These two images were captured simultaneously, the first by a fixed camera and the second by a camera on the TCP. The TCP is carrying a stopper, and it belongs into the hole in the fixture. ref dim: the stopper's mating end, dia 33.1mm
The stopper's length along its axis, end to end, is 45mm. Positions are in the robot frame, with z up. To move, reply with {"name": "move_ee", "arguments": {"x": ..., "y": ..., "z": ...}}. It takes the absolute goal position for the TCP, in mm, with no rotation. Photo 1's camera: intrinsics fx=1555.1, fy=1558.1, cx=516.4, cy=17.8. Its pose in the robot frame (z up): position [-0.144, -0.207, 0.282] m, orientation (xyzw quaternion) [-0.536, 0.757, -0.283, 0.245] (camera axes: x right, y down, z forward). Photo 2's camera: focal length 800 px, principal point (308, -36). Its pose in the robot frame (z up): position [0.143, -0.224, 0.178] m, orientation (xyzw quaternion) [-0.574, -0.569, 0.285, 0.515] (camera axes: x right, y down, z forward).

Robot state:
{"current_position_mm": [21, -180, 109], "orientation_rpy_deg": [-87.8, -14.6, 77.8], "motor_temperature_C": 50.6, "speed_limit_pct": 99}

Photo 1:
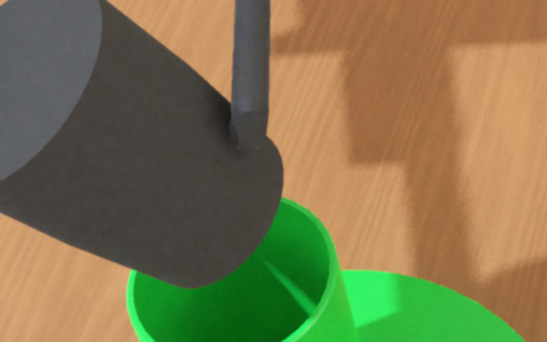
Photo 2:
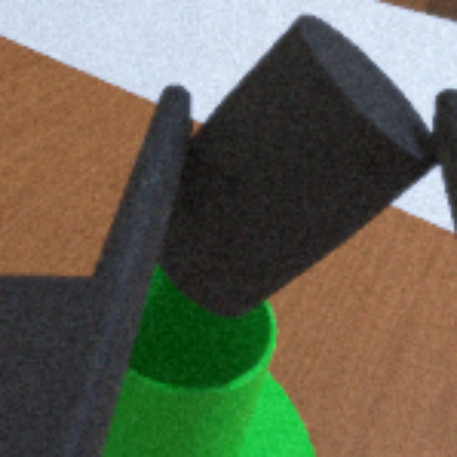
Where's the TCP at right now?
[21, -180, 109]

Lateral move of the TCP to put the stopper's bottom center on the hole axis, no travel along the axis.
{"name": "move_ee", "arguments": {"x": 19, "y": -179, "z": 109}}

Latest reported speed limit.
99%
